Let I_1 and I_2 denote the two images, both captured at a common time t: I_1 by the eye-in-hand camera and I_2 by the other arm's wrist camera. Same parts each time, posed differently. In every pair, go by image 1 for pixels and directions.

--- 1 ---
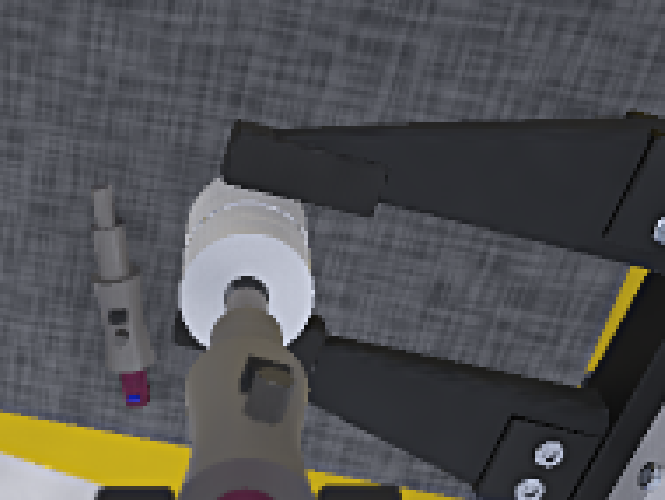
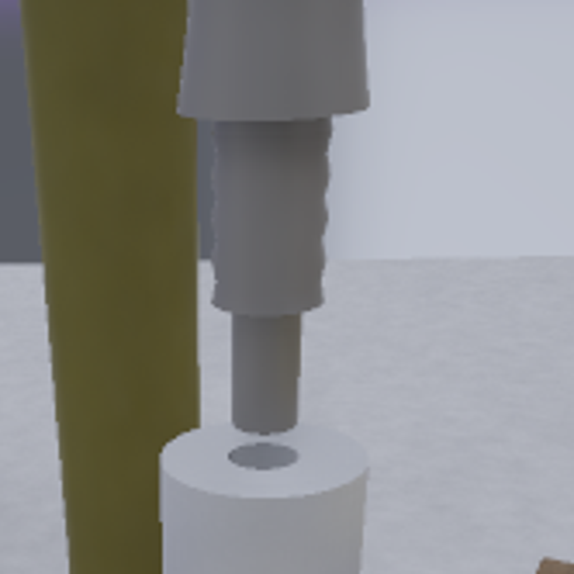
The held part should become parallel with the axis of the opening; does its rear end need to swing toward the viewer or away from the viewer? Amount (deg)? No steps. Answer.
0°
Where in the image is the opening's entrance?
(246, 297)
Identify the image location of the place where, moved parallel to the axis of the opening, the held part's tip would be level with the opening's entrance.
(246, 297)

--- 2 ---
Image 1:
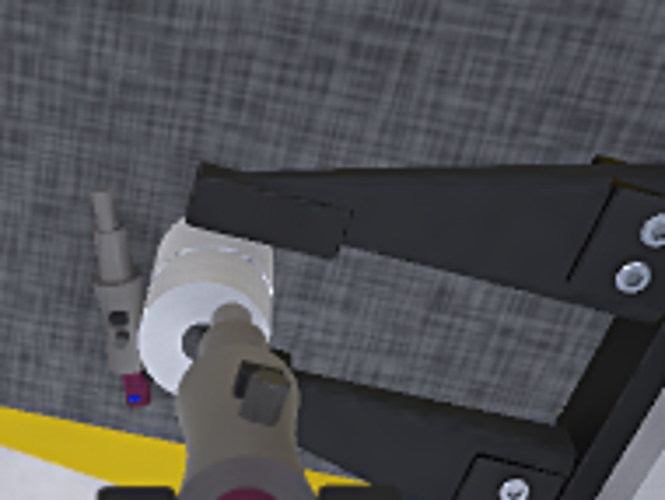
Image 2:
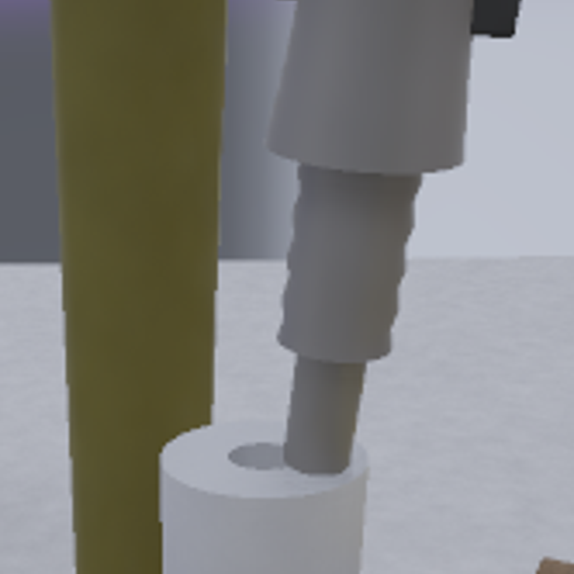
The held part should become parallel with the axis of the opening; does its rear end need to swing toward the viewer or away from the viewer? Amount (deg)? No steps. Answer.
away, 5°
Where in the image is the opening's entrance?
(203, 343)
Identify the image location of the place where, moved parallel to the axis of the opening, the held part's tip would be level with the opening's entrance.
(231, 320)

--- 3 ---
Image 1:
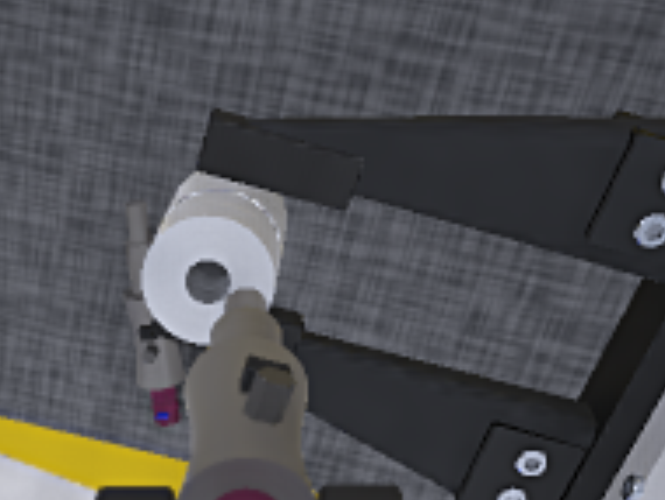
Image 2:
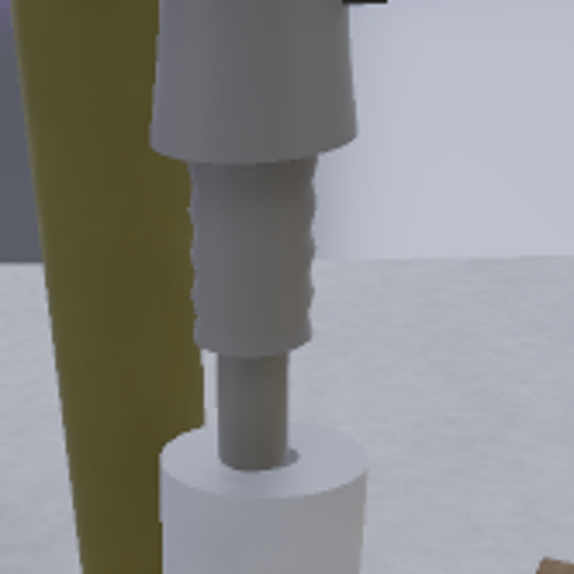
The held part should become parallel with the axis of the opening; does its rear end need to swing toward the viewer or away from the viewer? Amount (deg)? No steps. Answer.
toward, 1°
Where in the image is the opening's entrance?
(207, 282)
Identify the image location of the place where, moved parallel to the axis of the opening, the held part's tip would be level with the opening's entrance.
(247, 300)
